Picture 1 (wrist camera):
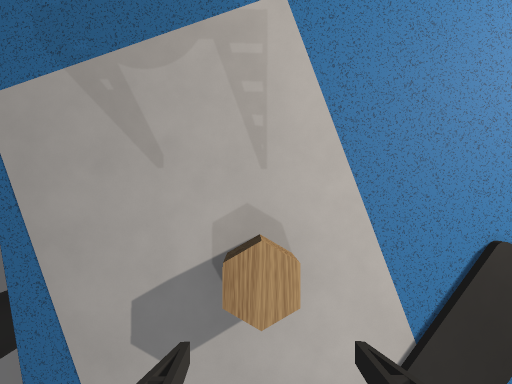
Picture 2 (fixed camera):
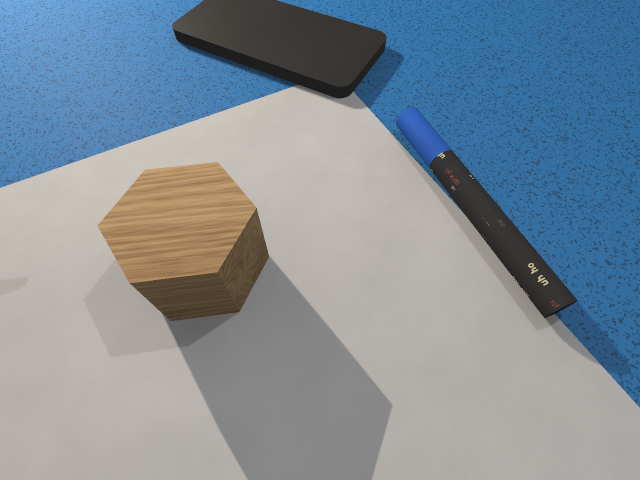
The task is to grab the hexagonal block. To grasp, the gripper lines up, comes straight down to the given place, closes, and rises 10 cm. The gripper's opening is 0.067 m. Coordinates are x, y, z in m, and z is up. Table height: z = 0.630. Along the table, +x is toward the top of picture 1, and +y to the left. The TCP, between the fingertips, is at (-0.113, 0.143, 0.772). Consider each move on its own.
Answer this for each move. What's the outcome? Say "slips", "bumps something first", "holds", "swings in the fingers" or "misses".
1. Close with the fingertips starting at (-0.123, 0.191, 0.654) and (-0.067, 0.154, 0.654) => slips
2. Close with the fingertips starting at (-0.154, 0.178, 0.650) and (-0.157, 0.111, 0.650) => misses
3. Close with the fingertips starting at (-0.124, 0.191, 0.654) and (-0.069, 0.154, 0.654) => slips
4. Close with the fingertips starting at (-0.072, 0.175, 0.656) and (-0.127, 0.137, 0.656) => bumps something first
